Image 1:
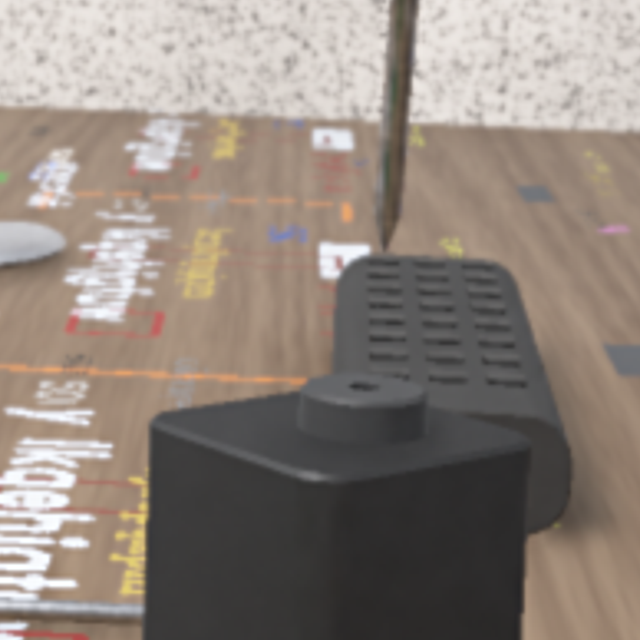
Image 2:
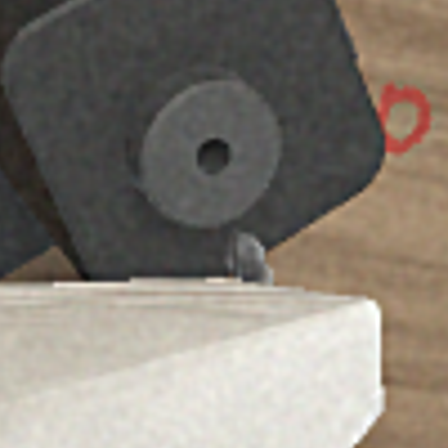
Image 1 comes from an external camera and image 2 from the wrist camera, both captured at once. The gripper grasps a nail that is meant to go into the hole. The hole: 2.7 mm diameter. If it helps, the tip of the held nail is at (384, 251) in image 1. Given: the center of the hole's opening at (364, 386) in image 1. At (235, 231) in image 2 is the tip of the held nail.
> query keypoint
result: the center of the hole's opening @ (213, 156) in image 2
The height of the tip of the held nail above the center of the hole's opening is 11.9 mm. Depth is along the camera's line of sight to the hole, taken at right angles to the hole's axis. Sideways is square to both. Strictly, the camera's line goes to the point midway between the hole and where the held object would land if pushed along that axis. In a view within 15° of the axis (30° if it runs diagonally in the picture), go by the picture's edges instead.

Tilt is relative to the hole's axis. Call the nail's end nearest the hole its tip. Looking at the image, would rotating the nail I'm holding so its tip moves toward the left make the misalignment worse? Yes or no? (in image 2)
No
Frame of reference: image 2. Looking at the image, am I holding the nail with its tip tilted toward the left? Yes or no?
No
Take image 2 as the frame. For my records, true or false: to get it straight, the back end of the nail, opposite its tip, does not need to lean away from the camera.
False
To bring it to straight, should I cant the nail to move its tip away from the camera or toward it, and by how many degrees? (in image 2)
Tip toward the camera, 11.7°
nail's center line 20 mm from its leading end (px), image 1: (403, 19)
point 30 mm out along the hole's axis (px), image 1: (379, 24)
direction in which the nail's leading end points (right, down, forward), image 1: [-0.04, 0.94, 0.33]
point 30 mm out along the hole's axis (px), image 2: (408, 347)
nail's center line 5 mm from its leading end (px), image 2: (246, 262)
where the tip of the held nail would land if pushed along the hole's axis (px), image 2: (170, 164)
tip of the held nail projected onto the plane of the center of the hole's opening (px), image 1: (378, 396)
